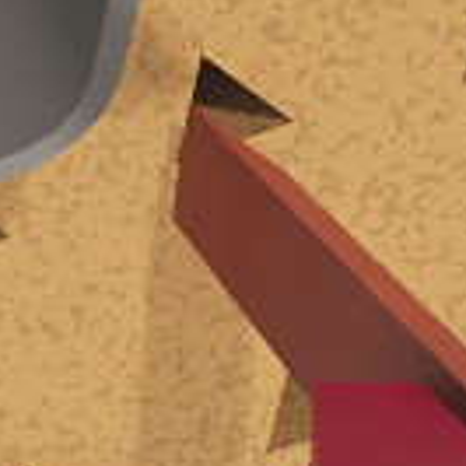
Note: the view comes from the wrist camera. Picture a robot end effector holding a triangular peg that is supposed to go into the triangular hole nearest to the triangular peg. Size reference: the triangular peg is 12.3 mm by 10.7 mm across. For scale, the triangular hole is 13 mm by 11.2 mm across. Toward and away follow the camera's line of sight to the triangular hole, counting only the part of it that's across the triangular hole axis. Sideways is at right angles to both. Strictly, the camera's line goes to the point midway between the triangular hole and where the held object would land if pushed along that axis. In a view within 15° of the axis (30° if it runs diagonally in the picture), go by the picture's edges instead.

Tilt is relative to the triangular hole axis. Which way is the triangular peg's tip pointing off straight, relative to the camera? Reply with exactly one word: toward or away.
away
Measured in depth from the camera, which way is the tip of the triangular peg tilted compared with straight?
Away from the camera
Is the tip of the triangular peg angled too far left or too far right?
Too far left
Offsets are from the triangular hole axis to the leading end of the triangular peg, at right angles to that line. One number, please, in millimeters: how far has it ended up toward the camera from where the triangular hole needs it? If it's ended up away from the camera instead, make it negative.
-1.3 mm
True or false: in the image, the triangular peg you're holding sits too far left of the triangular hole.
True
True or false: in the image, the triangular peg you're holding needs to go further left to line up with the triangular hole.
False
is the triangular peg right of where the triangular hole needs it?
no
